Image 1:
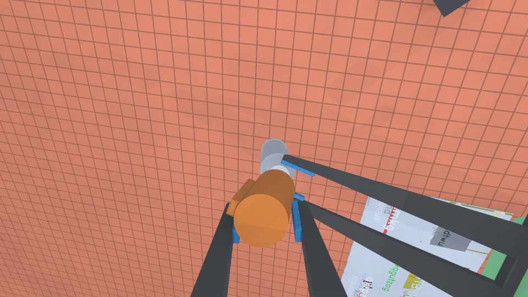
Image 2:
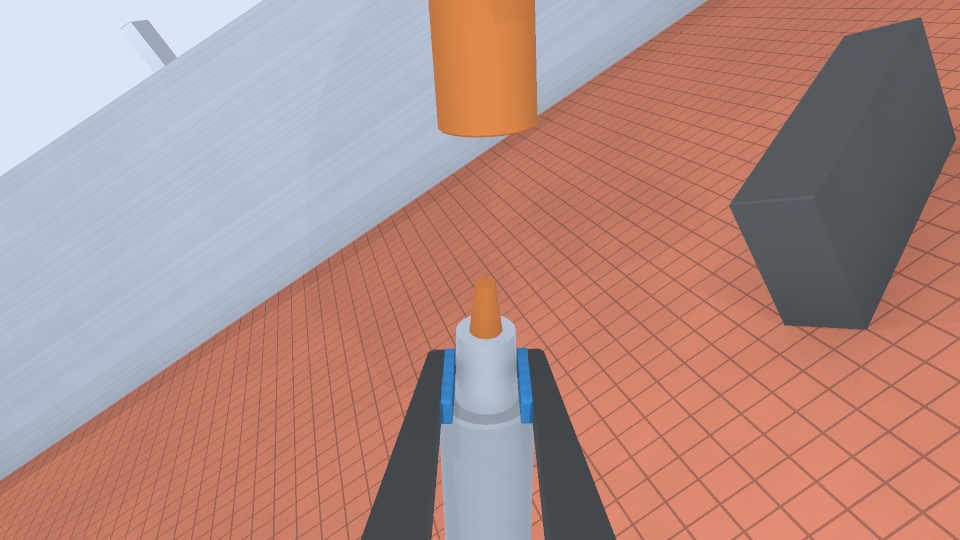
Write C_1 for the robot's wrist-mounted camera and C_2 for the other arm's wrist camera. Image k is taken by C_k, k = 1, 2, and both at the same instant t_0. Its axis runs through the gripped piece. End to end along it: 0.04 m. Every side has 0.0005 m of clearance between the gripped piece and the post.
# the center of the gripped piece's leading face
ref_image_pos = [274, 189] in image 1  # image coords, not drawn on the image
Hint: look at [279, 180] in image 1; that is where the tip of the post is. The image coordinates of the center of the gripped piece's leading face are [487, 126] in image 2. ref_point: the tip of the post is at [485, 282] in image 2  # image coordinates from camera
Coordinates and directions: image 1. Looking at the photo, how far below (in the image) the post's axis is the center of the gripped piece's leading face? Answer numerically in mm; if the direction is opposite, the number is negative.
-2
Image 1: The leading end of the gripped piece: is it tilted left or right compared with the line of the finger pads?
right
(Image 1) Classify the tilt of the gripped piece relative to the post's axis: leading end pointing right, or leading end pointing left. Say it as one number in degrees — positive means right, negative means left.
7
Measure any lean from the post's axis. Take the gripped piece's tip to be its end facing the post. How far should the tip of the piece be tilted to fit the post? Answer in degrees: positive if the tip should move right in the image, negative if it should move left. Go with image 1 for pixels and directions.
-7°
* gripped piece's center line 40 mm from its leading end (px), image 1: [260, 220]
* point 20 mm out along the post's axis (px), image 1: [281, 190]
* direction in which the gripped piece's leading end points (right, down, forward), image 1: [0.12, -0.11, 0.99]
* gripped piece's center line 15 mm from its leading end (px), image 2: [482, 18]
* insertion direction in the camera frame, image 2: [0.01, 0.87, 0.49]
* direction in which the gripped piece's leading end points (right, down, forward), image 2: [0.05, 0.92, 0.39]
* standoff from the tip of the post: 25 mm
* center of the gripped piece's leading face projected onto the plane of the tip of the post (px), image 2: [488, 273]
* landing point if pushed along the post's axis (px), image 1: [273, 176]
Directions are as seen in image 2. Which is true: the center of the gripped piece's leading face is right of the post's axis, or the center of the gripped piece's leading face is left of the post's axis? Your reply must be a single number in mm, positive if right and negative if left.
1
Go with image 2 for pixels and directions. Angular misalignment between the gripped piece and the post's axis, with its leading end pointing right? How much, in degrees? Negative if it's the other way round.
2
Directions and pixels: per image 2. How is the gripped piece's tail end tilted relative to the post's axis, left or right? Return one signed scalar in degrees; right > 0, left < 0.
-2
